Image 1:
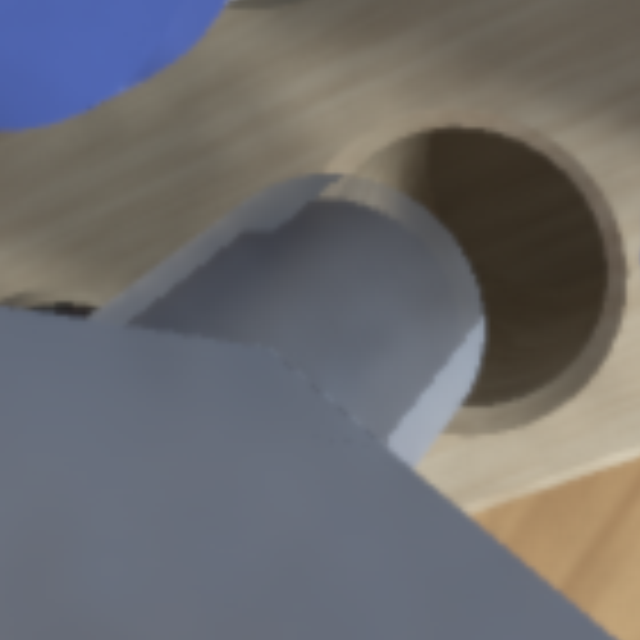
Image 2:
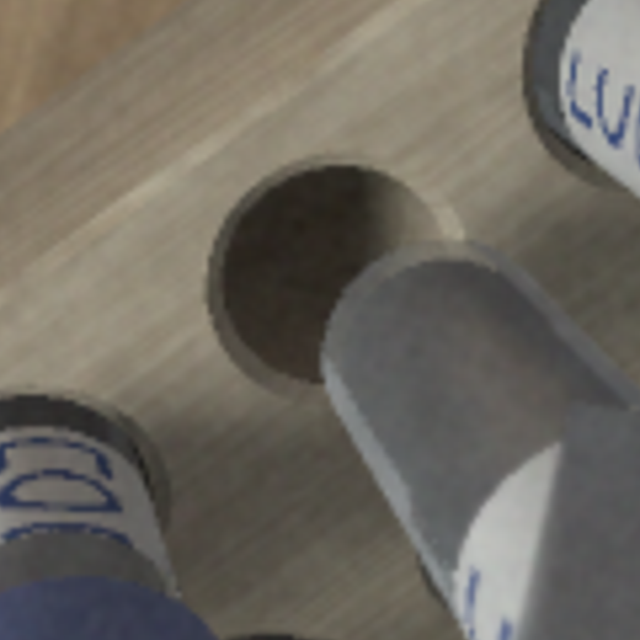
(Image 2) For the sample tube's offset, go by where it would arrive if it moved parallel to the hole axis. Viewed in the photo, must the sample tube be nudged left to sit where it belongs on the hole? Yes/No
Yes
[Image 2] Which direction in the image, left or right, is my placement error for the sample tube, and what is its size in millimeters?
Right, 5.3 mm
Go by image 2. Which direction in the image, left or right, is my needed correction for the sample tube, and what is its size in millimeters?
Left, 5.3 mm
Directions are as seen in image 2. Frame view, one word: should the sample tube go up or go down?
up
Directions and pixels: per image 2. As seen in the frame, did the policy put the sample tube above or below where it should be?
Below
